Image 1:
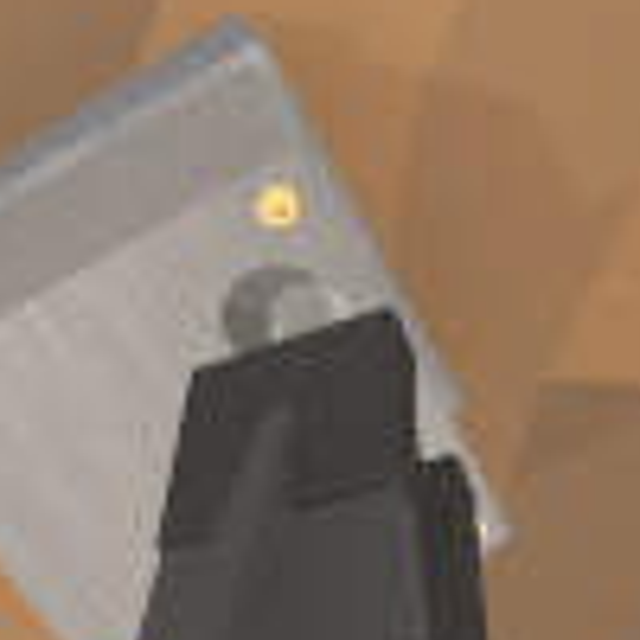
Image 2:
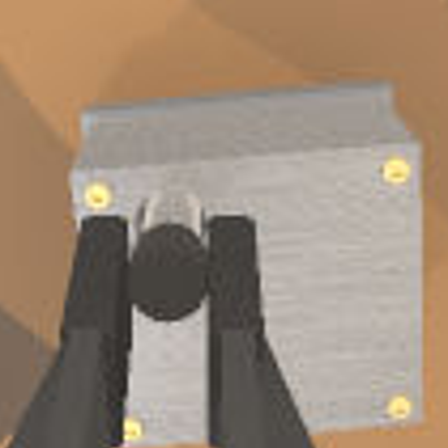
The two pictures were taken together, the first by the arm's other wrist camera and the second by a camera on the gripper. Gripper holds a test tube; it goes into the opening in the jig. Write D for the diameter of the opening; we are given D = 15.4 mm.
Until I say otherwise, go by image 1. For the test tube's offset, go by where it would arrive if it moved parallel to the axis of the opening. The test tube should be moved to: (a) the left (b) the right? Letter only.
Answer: a
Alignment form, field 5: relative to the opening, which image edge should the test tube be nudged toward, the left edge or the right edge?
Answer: Left edge
